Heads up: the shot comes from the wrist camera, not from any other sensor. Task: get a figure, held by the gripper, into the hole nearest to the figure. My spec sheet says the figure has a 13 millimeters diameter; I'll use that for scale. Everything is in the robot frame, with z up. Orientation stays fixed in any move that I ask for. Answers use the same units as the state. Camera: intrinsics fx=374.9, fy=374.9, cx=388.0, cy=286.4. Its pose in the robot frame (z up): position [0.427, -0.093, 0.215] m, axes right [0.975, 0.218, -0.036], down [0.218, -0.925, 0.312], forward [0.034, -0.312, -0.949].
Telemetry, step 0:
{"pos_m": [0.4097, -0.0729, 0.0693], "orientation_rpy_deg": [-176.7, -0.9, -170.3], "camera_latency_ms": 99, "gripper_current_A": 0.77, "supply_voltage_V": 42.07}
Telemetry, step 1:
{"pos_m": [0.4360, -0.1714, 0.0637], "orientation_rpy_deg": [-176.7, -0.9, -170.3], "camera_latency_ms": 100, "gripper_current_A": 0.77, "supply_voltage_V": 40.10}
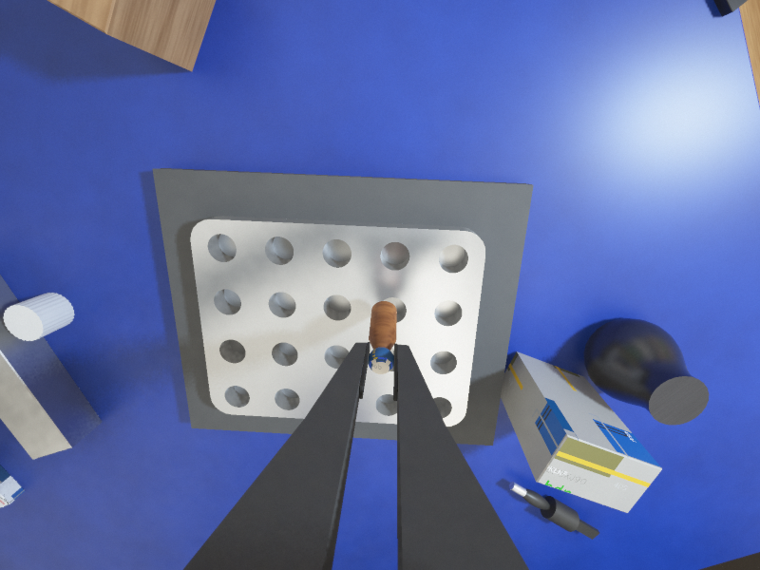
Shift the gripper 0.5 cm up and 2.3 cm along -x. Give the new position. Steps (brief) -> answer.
Now at [0.4360, -0.1714, 0.0637]
Move by [-0.0230, 0.0000, 0.0050]
x: 0.4360 - 0.0230 = 0.4130
y: -0.1714 + 0.0000 = -0.1714
z: 0.0637 + 0.0050 = 0.0687
Answer: [0.4130, -0.1714, 0.0687]
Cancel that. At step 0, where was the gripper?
[0.4097, -0.0729, 0.0693]
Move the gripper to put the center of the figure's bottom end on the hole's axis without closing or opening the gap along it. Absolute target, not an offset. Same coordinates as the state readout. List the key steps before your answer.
Now at [0.4360, -0.1714, 0.0637]
Move by [0.0050, -0.0041, 0.0000]
x: 0.4360 + 0.0050 = 0.4410
y: -0.1714 - 0.0041 = -0.1755
z: 0.0637 + 0.0000 = 0.0637
Answer: [0.4410, -0.1755, 0.0637]
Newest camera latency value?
100 ms
